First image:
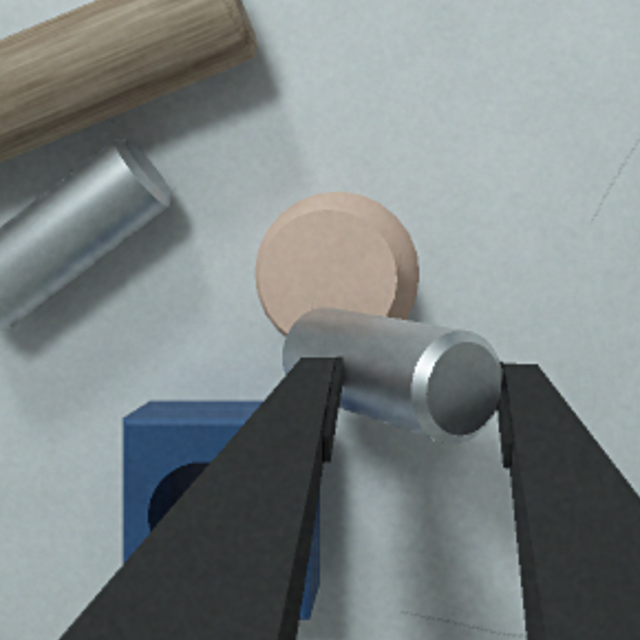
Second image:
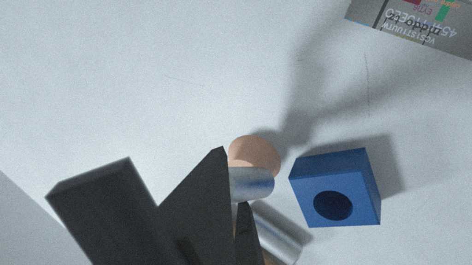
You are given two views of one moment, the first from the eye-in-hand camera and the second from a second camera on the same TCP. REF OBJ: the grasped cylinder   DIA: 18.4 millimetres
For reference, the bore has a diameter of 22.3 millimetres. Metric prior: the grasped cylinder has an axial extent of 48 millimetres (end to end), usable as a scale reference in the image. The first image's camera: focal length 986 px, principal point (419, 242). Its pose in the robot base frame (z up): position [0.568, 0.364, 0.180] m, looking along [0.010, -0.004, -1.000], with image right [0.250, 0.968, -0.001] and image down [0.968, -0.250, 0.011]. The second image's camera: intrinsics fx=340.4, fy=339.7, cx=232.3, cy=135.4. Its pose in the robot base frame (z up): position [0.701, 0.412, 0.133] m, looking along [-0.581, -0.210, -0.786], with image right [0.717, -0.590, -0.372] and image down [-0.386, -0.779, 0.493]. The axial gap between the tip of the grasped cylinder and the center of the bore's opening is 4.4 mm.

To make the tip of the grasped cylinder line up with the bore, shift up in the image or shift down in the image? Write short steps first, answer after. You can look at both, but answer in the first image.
Leading end at (319, 352), bore at (201, 516)
Gap along the axis ≈ 4.4 mm
Pushed straight in, it lands at (321, 349)
Its miss has a component of 166.3 px up in the image
Scale that way ≈ 4.86 px/mm
Offset = 166.3 / 4.86 = 34.2 mm
Answer: down
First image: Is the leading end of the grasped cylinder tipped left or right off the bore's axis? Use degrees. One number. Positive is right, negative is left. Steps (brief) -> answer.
Leading end at (319, 352)
30 mm back along its center line: (402, 373)
If it were straight, that would be at (301, 373)
The difference has a component of 98.5 px right
At about 5.78 px/mm, that's 98.5 / 5.78 = 17.0 mm
Its back end leans asin(17.0 / 30) = 35° that way, so its leading end points left
Answer: -35
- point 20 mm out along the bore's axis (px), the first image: (178, 547)
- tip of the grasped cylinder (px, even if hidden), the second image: (261, 182)
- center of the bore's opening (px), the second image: (332, 205)
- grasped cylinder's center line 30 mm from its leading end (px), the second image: (235, 184)
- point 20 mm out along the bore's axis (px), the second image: (327, 230)
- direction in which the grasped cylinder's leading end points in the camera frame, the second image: [0.51, 0.08, 0.86]
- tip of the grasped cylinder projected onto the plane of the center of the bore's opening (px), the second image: (263, 178)
